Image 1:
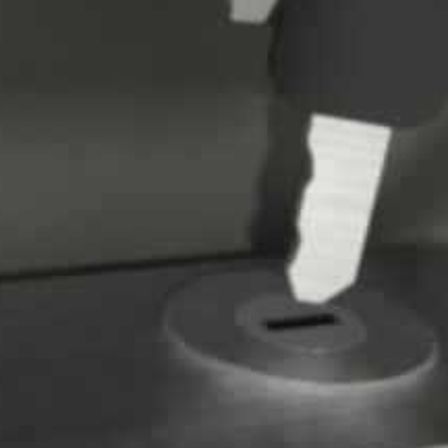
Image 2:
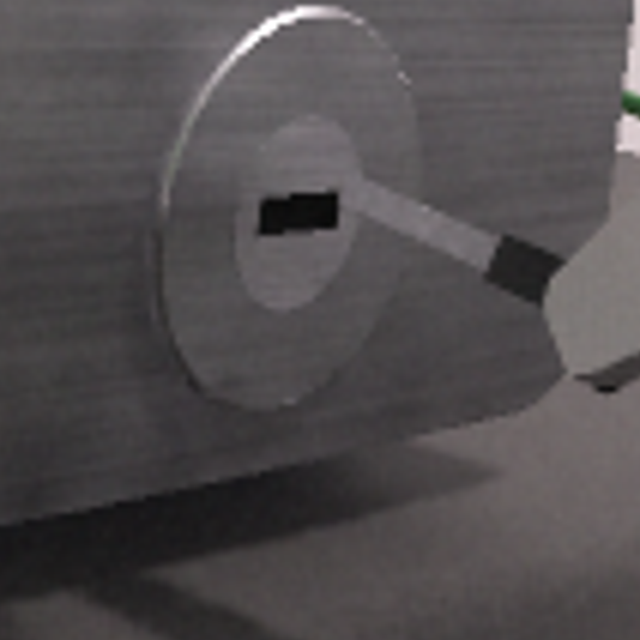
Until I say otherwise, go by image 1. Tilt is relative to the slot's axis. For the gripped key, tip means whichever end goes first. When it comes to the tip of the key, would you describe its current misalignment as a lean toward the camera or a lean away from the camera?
Toward
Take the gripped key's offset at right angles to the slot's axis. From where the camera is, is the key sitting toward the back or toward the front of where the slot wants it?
front
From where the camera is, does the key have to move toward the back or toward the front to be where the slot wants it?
back
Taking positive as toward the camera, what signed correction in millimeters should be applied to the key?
-3 mm
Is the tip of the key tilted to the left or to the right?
The tip is tilted to the left.
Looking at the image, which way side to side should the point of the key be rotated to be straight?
Right
